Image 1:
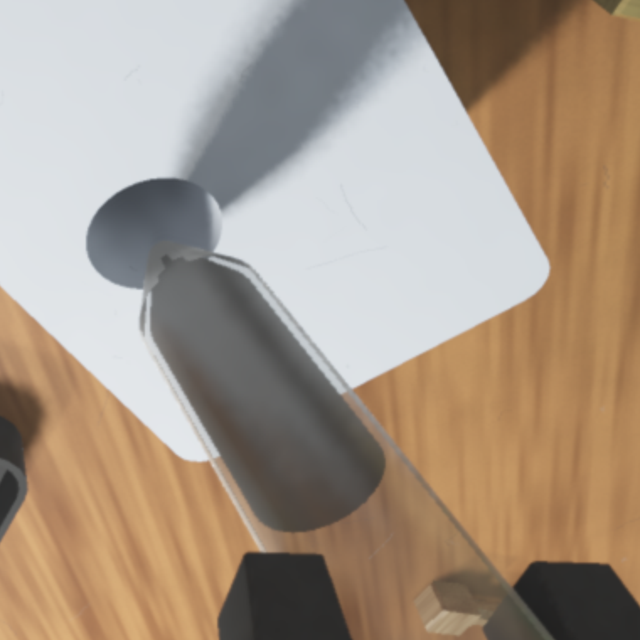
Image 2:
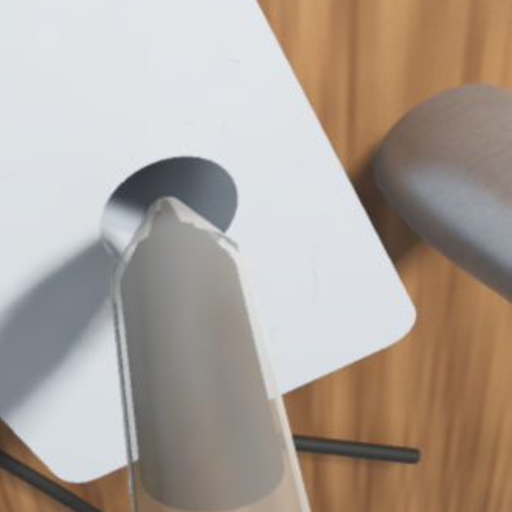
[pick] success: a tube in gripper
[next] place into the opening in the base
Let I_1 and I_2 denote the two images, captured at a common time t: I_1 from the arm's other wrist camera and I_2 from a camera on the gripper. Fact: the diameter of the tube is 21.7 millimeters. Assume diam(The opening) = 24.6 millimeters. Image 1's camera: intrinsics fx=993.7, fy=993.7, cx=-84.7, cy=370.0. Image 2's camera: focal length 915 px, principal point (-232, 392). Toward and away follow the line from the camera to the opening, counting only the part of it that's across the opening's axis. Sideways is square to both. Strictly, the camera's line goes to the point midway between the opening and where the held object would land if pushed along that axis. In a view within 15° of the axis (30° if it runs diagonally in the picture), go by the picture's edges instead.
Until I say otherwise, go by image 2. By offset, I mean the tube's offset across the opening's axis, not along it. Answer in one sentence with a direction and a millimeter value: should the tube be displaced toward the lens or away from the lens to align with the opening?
It should be displaced 3 mm away from the lens.

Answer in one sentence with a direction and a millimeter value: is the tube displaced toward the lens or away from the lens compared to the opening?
It is displaced 3 mm toward the lens.

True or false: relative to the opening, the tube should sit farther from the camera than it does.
True

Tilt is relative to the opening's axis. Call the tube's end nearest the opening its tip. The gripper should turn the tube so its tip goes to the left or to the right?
So the tip goes to the left.

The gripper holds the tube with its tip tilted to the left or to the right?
The tip is tilted to the right.

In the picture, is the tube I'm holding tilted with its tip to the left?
No
